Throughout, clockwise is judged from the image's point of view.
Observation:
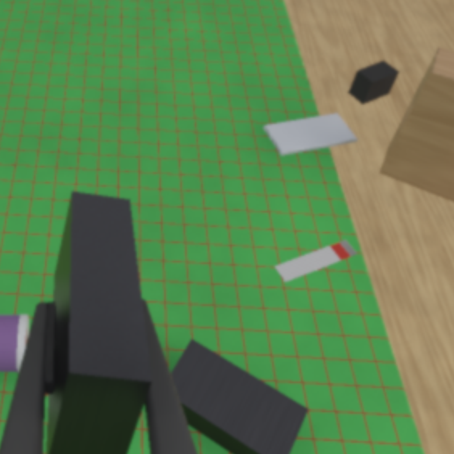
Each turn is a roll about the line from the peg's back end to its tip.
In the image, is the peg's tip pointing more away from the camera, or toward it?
Away
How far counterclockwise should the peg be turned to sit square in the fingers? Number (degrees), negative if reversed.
+12
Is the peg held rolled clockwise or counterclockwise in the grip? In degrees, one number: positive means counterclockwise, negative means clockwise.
-12
